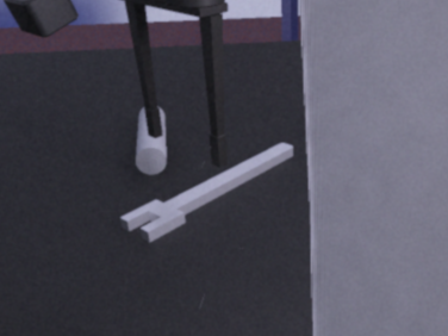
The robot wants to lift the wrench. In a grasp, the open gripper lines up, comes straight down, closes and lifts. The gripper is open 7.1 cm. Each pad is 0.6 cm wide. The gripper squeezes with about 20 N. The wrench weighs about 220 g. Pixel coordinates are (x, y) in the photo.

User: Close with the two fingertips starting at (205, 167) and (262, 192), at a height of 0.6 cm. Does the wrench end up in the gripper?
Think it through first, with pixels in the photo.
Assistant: Way in: clear.
The fingers overlap it by 0.3 cm from their tips.
Width at the pads: 1.5 cm
Once gripped, the pads press on it head-on.
Weight: about 220 g
Center of mass: (213, 187), 1.9 cm horizontally from the middle of where it's gripped
The pads can hold that.
Answer: Yes
